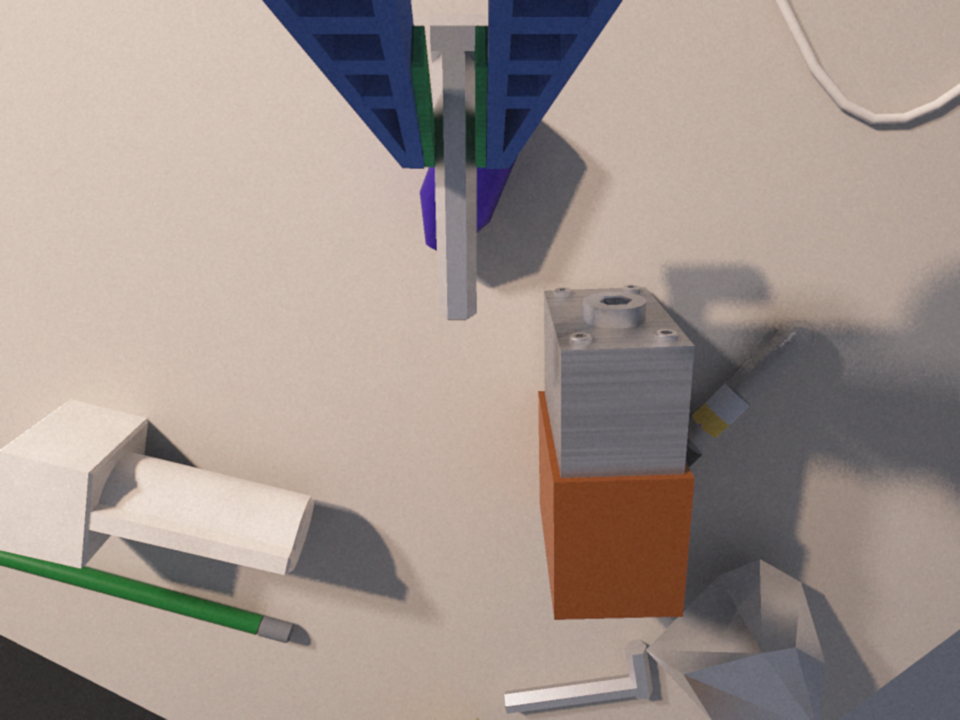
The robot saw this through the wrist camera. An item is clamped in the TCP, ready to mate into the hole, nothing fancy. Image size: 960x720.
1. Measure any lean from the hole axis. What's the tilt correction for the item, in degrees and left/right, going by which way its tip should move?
3° right
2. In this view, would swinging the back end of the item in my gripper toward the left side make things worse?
No
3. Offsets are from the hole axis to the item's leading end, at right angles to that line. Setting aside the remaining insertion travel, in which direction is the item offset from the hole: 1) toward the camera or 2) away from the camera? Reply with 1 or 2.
1
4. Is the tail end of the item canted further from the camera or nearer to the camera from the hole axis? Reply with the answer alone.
Nearer
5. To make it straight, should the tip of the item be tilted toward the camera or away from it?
The tip should be tilted 2° toward the camera.
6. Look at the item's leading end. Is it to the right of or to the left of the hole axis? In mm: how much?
Left, 39 mm
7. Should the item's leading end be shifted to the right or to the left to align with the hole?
Right
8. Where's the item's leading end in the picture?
[457, 315]
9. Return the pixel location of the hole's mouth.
[614, 300]
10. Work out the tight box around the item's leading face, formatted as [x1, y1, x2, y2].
[442, 310, 473, 320]
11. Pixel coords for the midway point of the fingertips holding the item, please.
[455, 151]
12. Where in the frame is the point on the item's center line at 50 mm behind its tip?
[454, 75]
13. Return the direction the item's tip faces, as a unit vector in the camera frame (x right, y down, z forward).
[0.00, 0.91, 0.40]
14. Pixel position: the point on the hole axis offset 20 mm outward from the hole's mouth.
[617, 227]
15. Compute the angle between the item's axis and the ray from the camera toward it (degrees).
70°
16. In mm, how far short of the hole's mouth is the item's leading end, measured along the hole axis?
8 mm
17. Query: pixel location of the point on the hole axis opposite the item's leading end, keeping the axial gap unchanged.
[615, 273]
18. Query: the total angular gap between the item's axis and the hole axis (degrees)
3°
